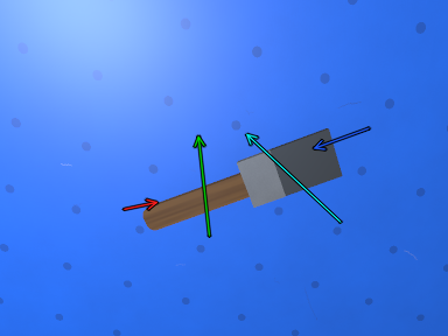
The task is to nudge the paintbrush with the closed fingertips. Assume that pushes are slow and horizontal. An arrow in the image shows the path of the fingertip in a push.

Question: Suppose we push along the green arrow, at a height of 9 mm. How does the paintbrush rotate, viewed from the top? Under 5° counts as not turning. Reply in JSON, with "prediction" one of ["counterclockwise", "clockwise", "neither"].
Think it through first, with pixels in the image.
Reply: The push goes from [209, 235] to [198, 136].
In the image, it goes mostly up.
The center of mass is at [250, 182].
The push's line passes left of the center of mass.
Pushing up, left of the center of mass, turns it clockwise.
Answer: {"prediction": "clockwise"}
